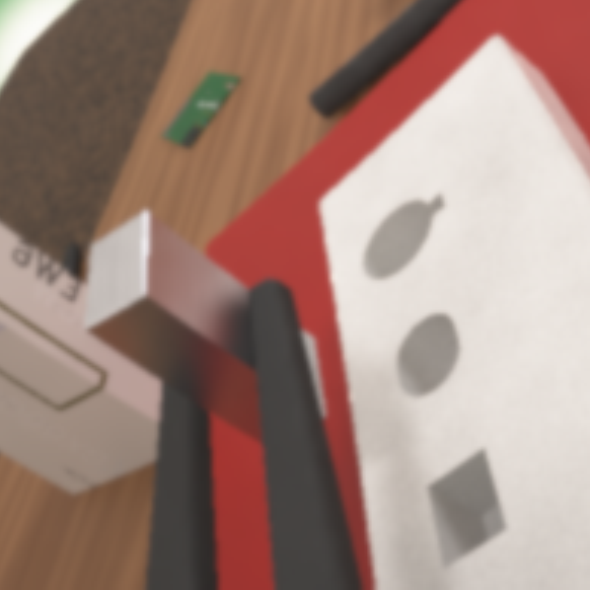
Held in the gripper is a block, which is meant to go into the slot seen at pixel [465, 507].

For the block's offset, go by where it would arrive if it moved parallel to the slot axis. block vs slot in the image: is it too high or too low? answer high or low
high
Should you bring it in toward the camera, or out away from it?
In toward the camera
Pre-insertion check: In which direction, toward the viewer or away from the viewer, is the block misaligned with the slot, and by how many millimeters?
Away from the viewer, 17.3 mm
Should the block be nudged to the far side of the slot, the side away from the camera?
No
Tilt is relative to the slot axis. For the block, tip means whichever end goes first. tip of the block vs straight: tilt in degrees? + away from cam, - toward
+11°
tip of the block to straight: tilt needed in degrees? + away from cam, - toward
-11°
